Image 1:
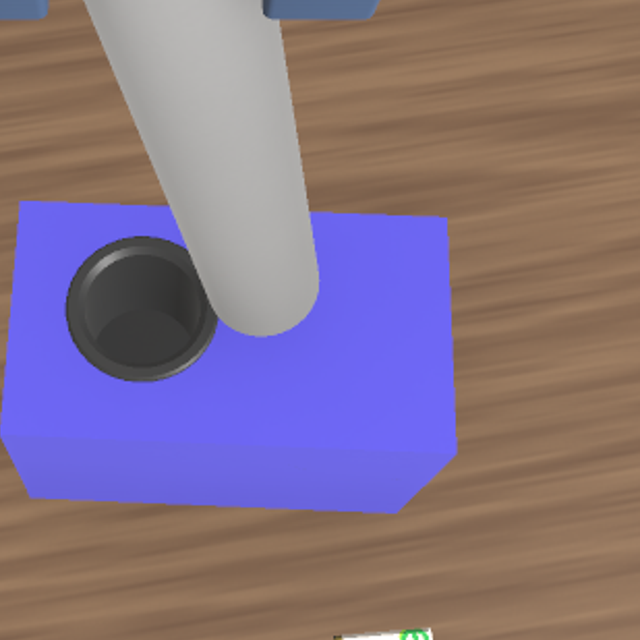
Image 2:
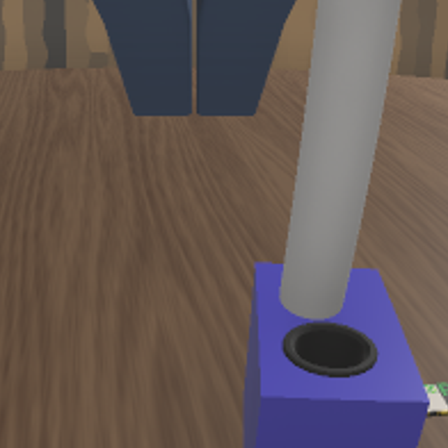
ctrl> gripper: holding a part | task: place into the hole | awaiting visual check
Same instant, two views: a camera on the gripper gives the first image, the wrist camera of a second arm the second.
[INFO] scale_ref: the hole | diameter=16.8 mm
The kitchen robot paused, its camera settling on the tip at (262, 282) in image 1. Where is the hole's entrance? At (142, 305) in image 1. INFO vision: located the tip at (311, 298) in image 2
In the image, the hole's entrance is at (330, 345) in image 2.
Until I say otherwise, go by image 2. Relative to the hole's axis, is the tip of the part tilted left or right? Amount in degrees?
3 deg left
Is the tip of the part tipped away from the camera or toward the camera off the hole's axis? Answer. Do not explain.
Away
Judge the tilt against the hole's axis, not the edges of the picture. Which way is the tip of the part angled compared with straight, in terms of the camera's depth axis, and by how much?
Away from the camera, 10°
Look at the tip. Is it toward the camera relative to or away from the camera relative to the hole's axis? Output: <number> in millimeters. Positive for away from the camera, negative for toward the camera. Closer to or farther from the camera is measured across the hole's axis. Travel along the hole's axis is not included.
16
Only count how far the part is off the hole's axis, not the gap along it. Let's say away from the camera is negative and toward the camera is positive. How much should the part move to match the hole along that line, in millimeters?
+16 mm
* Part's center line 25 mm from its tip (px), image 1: (243, 214)
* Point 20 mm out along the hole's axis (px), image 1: (140, 253)
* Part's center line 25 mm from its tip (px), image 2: (326, 212)
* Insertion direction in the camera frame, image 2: [-0.03, 0.90, 0.44]
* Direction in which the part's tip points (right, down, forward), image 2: [-0.04, 0.81, 0.59]
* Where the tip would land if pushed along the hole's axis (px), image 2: (310, 308)
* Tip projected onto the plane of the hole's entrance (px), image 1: (261, 289)
